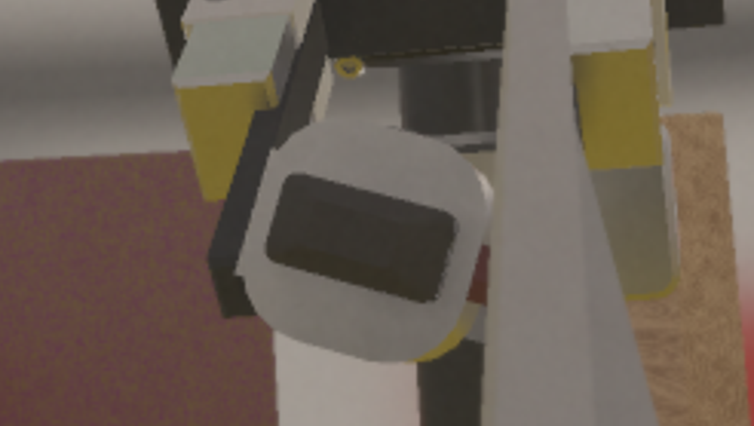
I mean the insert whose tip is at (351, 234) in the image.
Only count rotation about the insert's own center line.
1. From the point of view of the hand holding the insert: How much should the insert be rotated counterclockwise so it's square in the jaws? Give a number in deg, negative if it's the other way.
-18.9
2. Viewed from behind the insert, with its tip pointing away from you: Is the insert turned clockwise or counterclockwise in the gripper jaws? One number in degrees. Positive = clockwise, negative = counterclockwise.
-18.9
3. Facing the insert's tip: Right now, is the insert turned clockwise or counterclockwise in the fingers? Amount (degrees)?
18.9° clockwise
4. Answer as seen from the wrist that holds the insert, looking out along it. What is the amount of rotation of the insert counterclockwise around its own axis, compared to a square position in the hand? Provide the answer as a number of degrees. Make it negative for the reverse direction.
18.9
